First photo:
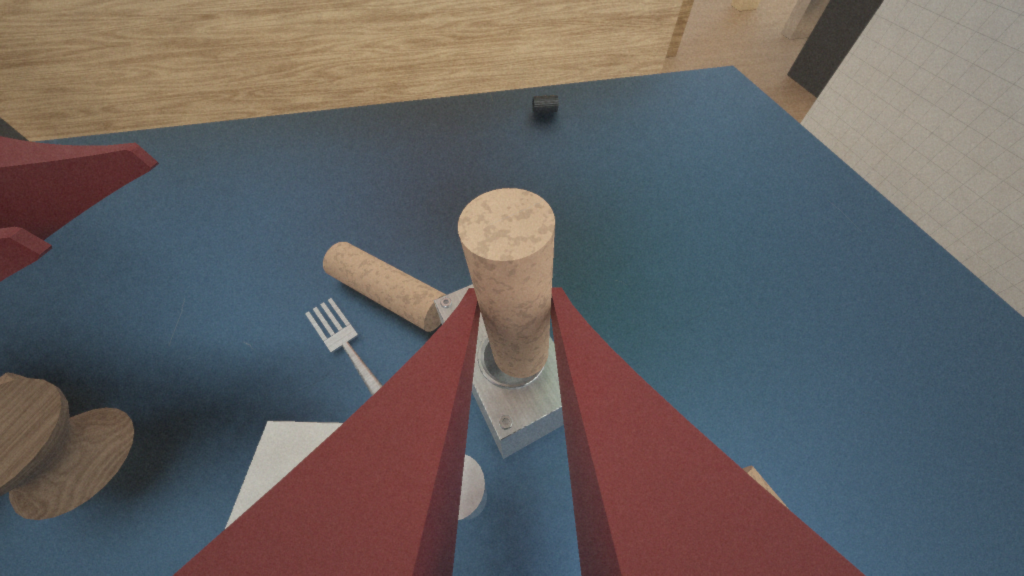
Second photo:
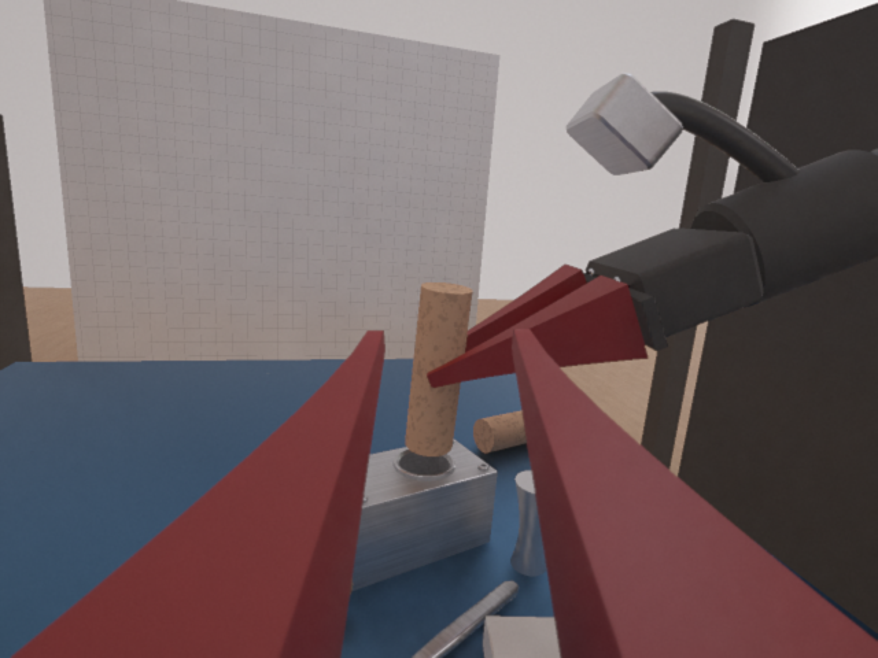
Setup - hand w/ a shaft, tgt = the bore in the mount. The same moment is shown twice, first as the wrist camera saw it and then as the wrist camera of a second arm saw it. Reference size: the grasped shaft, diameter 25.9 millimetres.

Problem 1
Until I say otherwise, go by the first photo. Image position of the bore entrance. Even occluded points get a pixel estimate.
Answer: (511, 354)
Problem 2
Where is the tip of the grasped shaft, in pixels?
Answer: (520, 351)
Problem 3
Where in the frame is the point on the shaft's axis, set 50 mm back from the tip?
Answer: (514, 295)
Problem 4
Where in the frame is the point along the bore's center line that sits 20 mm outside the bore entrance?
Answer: (511, 335)
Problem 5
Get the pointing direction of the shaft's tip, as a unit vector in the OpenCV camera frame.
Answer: [0.07, 0.54, 0.84]
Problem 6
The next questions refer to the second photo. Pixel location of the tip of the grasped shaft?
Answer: (428, 444)
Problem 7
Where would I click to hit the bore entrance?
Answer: (424, 460)
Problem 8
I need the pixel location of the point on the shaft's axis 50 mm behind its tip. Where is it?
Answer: (438, 358)
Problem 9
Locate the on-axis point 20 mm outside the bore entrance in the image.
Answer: (427, 426)
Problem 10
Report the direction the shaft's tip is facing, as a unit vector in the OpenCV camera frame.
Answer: [-0.11, 0.95, 0.28]
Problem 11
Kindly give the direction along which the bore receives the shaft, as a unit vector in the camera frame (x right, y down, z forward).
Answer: [-0.07, 0.97, 0.23]
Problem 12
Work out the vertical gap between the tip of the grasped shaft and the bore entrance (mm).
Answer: 7.7 mm
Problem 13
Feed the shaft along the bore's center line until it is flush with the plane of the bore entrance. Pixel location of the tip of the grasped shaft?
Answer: (427, 456)
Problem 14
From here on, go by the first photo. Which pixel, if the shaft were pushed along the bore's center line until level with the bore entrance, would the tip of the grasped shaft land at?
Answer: (520, 357)
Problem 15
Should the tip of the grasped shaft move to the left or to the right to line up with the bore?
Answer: Left
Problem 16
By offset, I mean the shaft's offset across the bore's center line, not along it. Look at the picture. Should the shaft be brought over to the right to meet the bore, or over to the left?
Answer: left
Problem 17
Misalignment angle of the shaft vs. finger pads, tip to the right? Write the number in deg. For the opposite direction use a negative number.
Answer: 3
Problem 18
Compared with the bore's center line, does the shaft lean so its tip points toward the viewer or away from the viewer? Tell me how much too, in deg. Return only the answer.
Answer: Away, 2°
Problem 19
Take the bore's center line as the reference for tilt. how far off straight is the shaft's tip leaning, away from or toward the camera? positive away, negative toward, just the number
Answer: +2°
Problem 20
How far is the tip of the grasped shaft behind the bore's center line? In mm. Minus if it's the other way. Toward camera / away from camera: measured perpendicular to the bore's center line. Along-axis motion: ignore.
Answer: -1.9
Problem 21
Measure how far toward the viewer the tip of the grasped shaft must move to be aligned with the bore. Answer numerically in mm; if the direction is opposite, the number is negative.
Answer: -1.9
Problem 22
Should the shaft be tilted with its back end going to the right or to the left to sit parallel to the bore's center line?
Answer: Right
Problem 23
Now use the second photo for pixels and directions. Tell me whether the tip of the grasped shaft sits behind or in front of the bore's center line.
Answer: Behind
